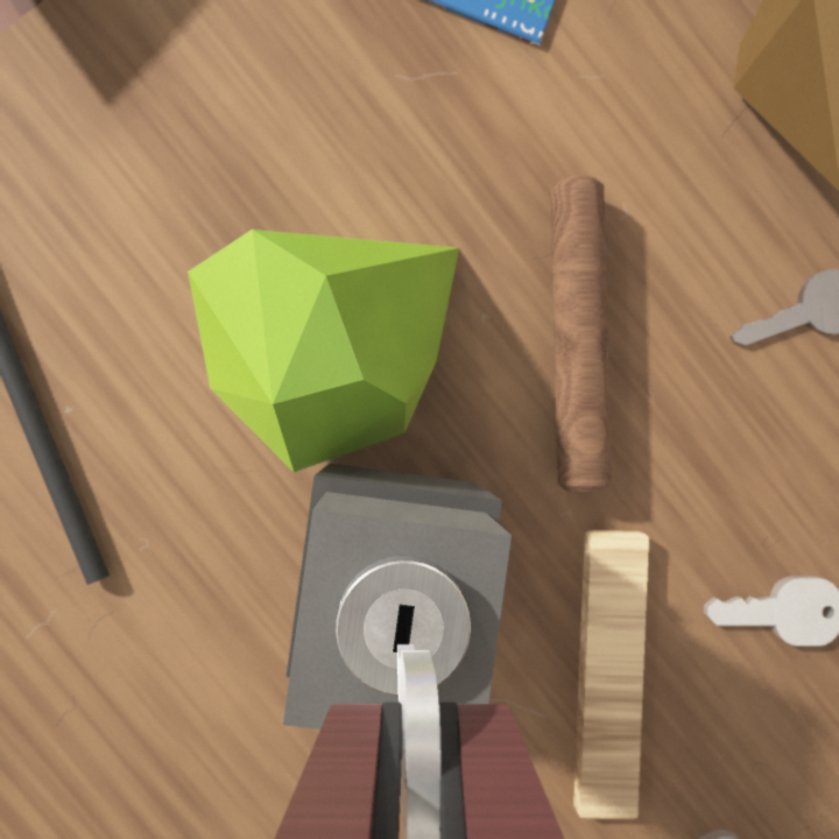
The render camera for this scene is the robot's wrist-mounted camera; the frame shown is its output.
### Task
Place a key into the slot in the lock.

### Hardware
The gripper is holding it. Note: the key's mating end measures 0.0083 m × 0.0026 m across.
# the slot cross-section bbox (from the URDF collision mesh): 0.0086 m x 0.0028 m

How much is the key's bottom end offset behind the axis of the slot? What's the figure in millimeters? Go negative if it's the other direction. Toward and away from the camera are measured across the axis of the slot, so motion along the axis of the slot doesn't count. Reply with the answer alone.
3
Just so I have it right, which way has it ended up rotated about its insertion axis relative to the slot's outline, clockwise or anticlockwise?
Anticlockwise
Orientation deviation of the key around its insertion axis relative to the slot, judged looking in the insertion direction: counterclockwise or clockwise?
counterclockwise
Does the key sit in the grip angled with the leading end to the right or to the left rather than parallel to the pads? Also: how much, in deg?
4° left
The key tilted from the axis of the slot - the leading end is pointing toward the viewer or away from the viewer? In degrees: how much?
1° away
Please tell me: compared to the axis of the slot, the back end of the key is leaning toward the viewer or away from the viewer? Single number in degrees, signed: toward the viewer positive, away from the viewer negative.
1
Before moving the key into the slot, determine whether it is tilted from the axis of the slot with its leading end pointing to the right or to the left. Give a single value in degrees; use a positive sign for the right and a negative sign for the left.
-1
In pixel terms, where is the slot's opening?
(403, 629)
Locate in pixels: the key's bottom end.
(405, 661)
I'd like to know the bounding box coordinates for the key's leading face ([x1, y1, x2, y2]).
[397, 653, 412, 669]
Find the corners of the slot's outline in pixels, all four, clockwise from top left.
(399, 603), (414, 605), (408, 653), (392, 652)
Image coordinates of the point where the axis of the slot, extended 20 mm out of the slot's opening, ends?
(408, 668)
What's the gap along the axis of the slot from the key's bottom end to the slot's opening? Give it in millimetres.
8 mm
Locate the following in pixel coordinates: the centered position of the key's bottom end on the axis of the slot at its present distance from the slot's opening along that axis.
(405, 642)
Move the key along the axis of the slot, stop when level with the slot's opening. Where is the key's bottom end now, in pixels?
(403, 646)
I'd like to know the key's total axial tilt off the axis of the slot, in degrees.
1
